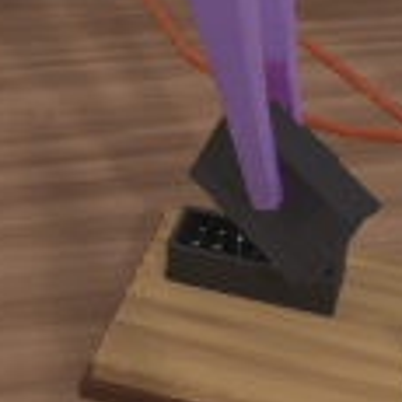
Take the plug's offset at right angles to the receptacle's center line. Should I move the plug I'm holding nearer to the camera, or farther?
I should move it farther.
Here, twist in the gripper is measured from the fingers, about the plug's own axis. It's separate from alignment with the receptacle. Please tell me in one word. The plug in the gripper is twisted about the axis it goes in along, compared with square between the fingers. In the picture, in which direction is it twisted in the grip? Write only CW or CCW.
CW
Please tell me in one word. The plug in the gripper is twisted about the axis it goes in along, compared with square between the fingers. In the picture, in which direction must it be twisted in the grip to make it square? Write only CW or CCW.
CCW
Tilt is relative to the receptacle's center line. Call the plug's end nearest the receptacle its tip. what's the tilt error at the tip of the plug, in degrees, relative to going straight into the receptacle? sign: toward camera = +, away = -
-4°
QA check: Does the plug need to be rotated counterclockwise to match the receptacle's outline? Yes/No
Yes
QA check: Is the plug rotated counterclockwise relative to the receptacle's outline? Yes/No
No
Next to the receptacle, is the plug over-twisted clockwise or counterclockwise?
clockwise
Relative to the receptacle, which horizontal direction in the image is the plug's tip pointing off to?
Left
